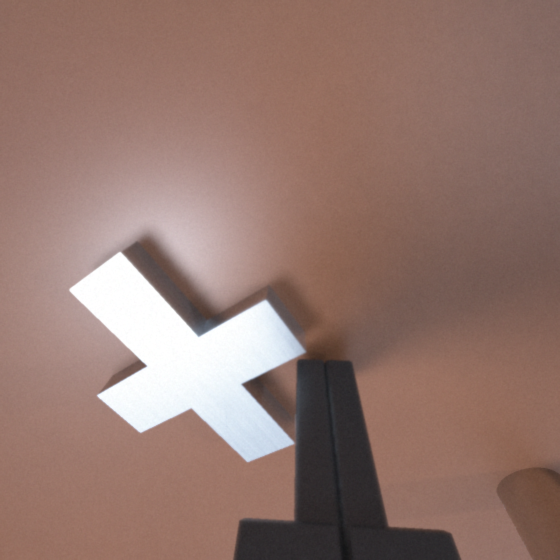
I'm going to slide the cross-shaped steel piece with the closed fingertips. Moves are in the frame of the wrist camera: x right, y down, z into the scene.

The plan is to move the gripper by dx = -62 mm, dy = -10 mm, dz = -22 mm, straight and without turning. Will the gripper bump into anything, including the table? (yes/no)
yes
